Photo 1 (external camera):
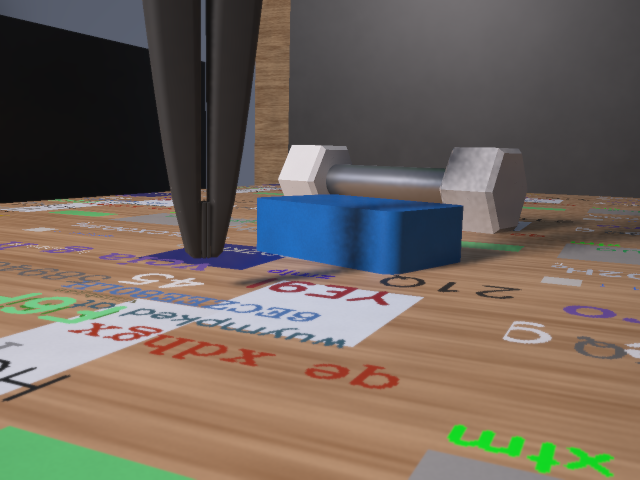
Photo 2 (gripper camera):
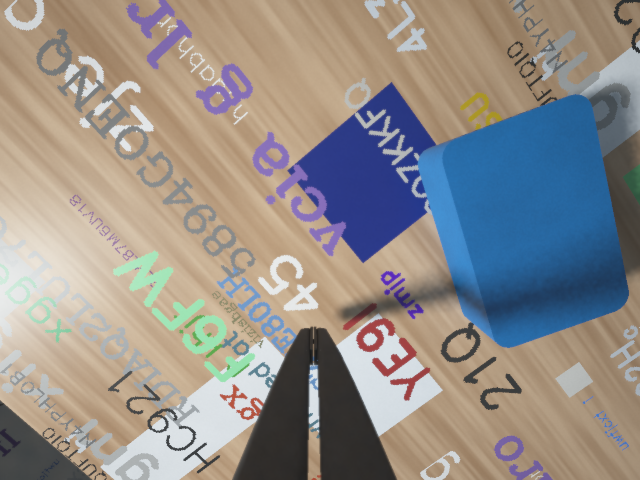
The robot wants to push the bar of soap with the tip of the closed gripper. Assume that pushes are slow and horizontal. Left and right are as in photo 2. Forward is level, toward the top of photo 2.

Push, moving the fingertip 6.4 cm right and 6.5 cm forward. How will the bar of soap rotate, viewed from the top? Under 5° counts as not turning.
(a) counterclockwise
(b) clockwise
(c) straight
b

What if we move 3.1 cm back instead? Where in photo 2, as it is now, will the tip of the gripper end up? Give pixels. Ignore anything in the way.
(313, 398)
